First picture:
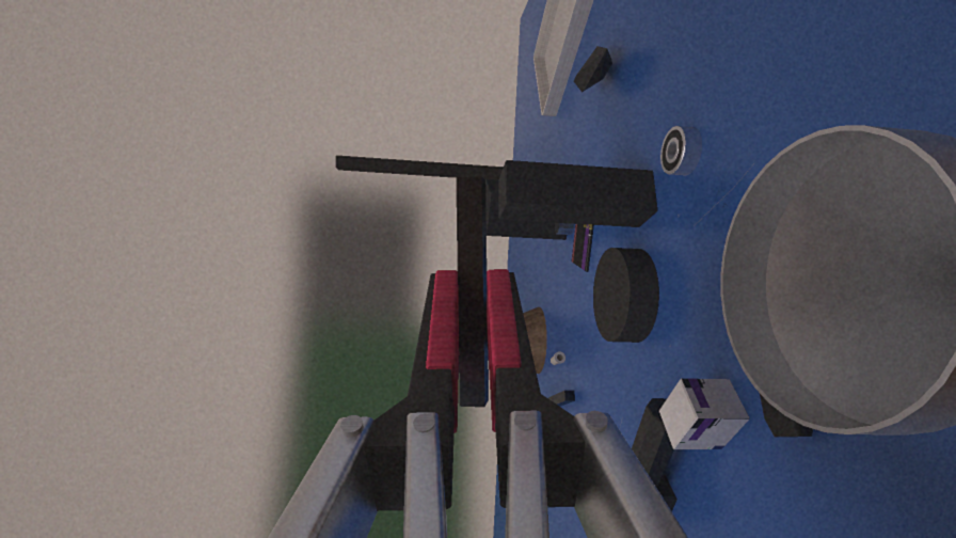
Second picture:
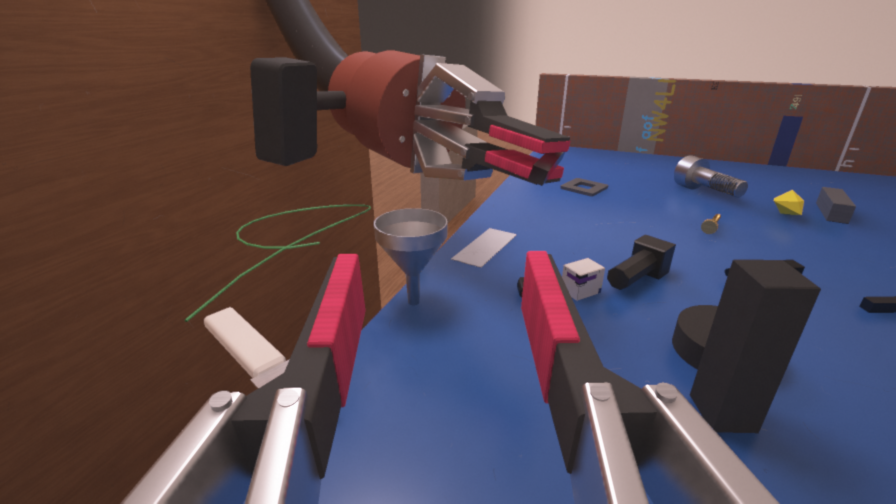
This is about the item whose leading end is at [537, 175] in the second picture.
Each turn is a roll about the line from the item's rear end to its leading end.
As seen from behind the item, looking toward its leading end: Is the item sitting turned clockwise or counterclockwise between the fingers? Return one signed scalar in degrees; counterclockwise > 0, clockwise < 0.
10.6

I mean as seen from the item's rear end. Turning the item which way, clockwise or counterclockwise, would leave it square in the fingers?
Clockwise

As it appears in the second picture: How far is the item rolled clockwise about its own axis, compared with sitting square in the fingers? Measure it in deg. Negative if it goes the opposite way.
10.6
